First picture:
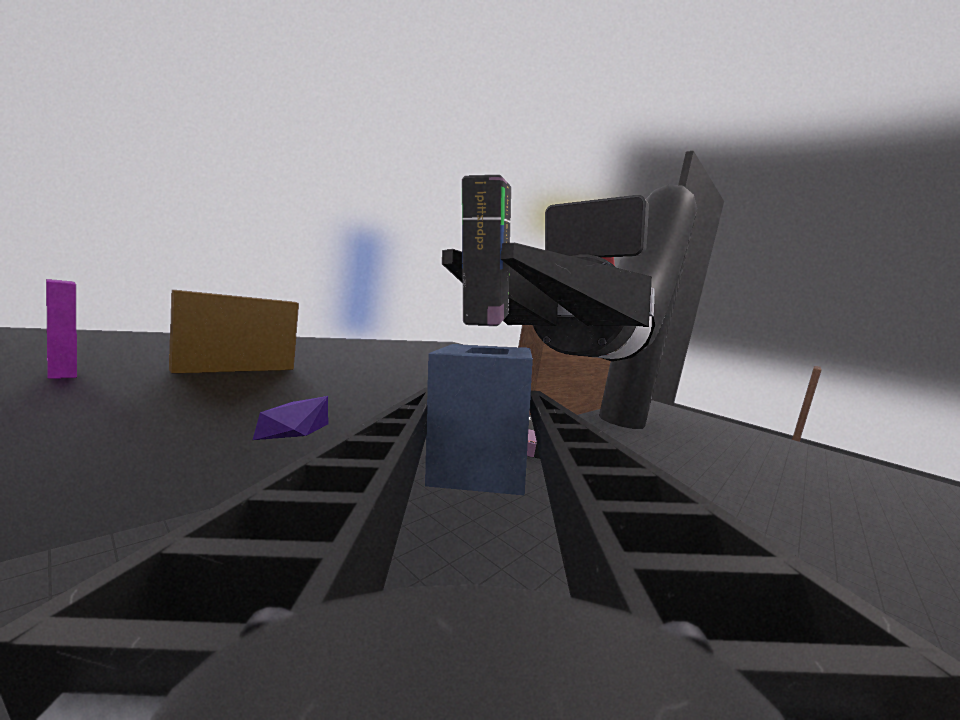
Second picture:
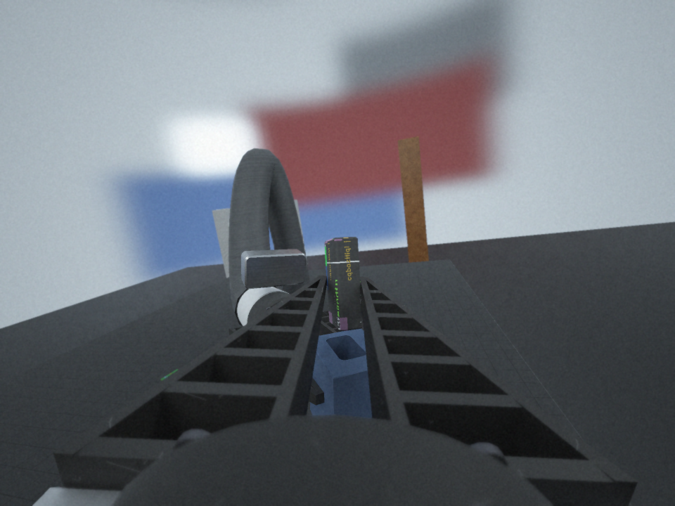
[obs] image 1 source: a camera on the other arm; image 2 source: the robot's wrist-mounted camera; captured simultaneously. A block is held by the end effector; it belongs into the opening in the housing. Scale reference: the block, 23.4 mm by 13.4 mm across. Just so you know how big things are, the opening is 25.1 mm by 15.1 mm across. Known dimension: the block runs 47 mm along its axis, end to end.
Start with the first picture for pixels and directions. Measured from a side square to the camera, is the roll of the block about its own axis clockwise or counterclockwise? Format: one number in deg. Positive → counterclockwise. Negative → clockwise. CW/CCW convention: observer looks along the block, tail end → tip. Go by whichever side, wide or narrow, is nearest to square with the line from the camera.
-11

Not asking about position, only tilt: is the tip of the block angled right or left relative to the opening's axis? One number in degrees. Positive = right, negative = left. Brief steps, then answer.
Tip at [486, 320]
30 mm back along its center line: [487, 234]
If it were straight, that would be at [490, 236]
The difference has a component of 2.8 px left
At about 2.83 px/mm, that's 2.8 / 2.83 = 1.0 mm
Its tail end leans asin(1.0 / 30) = 2° that way, so its tip points right
Answer: 2

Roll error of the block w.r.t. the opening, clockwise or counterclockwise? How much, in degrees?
clockwise, 5 degrees

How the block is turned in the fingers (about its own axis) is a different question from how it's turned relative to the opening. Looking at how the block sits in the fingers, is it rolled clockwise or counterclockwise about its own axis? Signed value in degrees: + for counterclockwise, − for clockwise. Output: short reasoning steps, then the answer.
Across its tip, its midline runs from [471, 319] to [502, 320]
Square in the fingers, that would run from [473, 318] to [500, 321]
So it's rolled about 17° counterclockwise
Answer: 17

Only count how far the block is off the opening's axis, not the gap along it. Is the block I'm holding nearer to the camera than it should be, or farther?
It's nearer than it should be.

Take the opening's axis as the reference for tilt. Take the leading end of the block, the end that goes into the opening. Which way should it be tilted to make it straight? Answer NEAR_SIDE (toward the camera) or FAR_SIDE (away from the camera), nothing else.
NEAR_SIDE
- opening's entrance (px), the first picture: [488, 350]
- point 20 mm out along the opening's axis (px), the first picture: [491, 297]
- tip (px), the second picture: [345, 325]
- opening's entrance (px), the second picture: [345, 346]
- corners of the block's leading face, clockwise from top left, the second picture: [330, 322], [349, 319], [362, 328], [341, 331]
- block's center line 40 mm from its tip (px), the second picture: [340, 252]
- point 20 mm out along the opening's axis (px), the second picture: [344, 311]
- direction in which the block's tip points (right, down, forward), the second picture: [0.07, 1.00, -0.02]
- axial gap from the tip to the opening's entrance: 11.5 mm
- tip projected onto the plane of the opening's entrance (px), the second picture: [345, 344]
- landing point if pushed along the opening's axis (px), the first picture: [485, 350]

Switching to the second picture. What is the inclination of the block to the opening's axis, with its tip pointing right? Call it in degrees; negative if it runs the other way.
3
